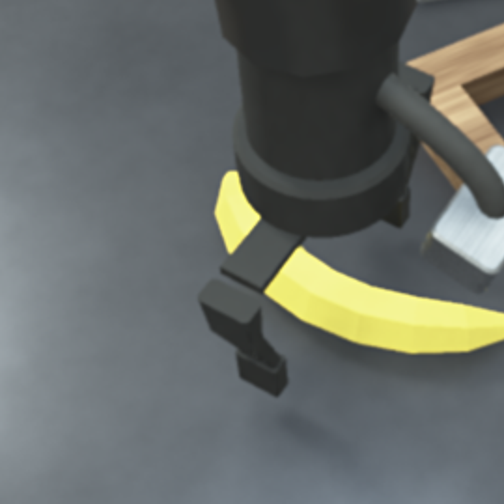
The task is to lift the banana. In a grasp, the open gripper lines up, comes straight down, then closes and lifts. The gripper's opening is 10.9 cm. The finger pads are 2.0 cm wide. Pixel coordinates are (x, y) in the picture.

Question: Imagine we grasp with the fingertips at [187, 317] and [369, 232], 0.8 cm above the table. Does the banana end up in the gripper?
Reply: Yes
